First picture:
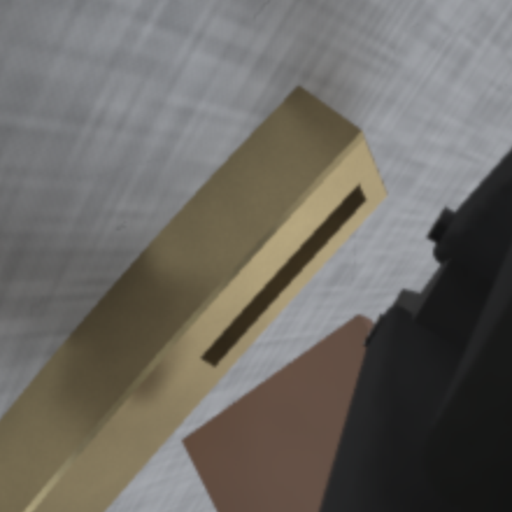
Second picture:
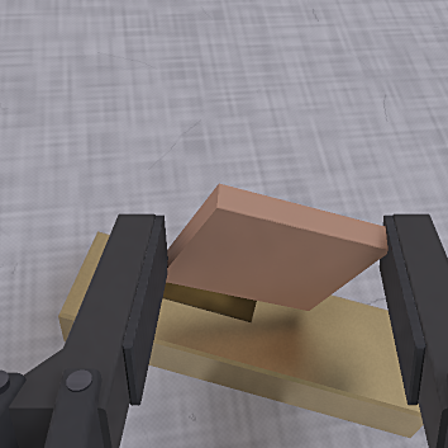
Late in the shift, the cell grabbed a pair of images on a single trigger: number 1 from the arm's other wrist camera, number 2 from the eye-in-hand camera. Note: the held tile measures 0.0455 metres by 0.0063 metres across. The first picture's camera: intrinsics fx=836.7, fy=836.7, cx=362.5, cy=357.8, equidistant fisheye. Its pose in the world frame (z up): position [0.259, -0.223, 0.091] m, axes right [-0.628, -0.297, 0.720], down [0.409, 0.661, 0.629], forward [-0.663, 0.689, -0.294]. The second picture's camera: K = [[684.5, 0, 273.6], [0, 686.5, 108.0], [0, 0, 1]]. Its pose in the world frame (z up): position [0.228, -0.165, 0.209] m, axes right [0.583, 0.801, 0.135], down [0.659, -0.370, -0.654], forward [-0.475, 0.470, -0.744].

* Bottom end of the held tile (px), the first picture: (272, 380)
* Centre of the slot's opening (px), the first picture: (285, 276)
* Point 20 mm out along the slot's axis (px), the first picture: (355, 336)
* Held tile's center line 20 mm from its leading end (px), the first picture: (320, 468)
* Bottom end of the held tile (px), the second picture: (236, 285)
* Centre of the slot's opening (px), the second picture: (177, 288)
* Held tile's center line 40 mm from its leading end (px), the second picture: (301, 224)
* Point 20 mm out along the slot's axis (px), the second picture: (179, 255)
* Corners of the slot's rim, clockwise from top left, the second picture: (106, 255), (258, 296), (251, 322), (95, 280)
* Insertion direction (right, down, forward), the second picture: [-0.13, 0.65, 0.74]
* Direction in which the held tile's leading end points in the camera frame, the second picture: [-0.43, 0.55, 0.72]
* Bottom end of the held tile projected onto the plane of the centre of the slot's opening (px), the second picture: (232, 307)
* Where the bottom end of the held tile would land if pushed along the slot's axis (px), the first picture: (226, 337)
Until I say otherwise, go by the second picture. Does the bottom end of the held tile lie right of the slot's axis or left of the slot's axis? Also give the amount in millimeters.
Right, 16.8 mm
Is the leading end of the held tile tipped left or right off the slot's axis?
Left
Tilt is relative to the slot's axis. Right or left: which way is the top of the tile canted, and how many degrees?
Right, 18 degrees
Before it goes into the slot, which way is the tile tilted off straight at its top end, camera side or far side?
Camera side
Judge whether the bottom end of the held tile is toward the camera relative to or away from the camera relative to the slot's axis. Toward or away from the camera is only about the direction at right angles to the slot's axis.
Toward
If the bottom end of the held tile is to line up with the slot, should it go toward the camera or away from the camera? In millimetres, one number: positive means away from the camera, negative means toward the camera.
4.0
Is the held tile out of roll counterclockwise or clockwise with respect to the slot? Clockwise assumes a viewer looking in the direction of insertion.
Counterclockwise
